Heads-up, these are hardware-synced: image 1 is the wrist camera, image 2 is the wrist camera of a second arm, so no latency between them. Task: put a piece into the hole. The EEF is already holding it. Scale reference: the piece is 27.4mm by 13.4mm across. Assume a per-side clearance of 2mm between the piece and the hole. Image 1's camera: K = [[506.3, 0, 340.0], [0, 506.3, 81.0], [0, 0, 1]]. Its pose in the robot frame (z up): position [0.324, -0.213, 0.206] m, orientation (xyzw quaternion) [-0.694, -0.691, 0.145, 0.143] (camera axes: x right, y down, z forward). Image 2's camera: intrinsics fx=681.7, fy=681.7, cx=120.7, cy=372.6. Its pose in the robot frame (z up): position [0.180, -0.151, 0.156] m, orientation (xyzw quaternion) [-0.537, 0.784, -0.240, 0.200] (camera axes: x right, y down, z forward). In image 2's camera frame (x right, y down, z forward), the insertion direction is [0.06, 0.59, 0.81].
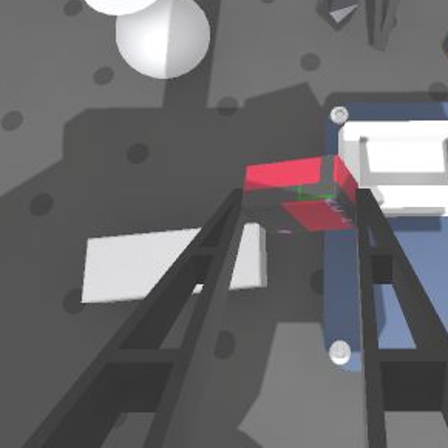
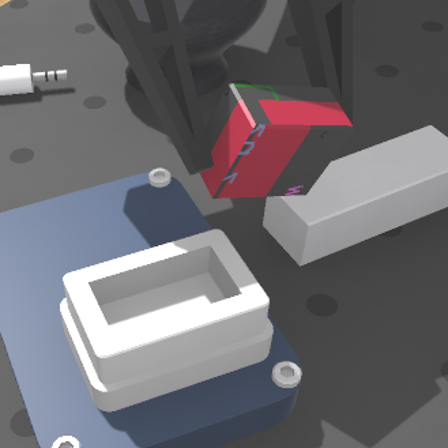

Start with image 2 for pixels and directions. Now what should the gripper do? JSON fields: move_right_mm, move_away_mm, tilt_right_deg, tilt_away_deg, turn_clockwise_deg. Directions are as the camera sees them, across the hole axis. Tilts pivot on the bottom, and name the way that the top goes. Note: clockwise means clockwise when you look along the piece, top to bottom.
{"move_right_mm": -18.3, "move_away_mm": -29.2, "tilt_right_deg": -21, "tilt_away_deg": 3, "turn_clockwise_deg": 0}
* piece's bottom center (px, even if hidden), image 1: (315, 210)
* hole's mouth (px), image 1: (406, 159)
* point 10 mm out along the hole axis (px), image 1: (409, 151)
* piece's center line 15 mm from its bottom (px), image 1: (297, 191)
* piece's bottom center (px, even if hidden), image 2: (248, 177)
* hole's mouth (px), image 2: (163, 288)
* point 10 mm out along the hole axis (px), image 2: (163, 256)
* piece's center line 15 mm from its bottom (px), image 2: (278, 129)
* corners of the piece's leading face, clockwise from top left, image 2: (193, 159), (281, 159), (301, 195), (212, 198)
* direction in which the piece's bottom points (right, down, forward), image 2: [-0.30, 0.49, 0.82]
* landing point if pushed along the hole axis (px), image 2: (245, 206)
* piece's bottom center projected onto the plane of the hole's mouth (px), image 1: (317, 214)
